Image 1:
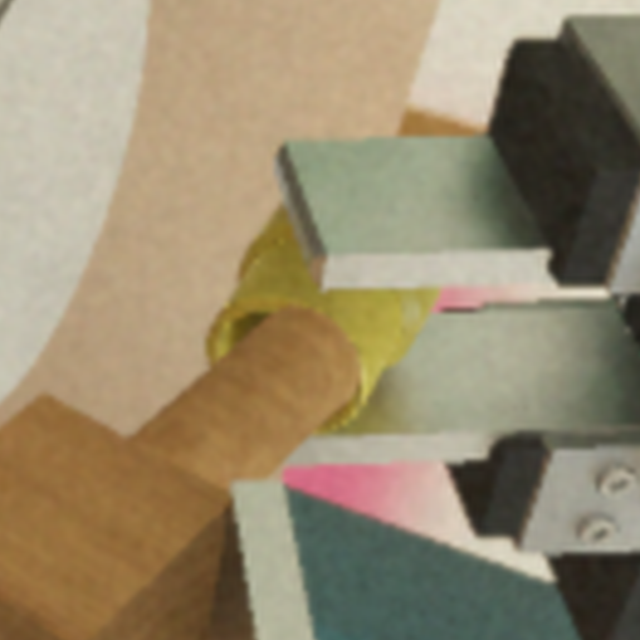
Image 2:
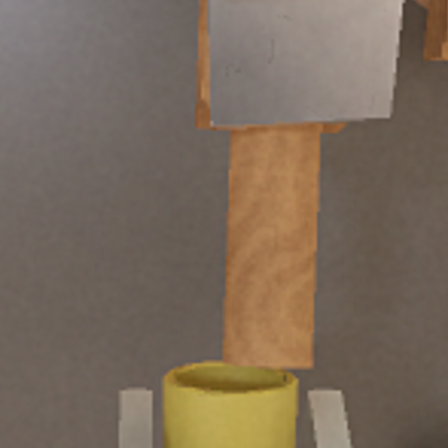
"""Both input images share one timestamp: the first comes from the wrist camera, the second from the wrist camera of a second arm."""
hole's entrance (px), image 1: [283, 368]
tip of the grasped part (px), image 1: [309, 356]
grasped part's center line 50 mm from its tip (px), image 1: [8, 632]
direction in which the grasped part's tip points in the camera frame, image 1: [0.64, -0.48, 0.60]
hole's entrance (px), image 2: [229, 376]
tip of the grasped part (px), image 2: [266, 365]
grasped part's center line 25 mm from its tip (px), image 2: [273, 175]
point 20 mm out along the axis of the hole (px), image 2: [232, 228]
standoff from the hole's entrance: 2.3 mm
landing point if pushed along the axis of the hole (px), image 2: [266, 381]
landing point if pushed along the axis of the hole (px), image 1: [317, 344]

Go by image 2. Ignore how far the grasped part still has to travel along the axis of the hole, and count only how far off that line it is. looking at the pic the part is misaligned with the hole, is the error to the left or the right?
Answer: to the right

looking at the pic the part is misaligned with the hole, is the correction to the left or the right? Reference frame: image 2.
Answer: to the left

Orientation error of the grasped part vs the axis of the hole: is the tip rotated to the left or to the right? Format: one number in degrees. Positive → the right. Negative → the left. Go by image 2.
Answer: -1

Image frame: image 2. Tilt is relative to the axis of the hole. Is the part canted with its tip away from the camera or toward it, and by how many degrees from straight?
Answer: Tip toward the camera, 11°

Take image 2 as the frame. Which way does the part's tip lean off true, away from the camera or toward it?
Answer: Toward

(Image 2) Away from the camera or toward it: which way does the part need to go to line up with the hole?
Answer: away

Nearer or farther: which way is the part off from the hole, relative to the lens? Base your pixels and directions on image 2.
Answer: Nearer

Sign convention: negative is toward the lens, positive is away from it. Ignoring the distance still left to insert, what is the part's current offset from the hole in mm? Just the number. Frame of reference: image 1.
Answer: -5.2

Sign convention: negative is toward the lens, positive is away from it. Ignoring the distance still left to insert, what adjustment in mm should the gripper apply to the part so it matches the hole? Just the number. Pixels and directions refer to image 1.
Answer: 5.2

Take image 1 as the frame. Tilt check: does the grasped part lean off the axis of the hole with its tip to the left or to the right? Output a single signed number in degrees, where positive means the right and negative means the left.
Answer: 11

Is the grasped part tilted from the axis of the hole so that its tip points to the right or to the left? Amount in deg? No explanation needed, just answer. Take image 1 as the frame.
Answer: right, 11 degrees
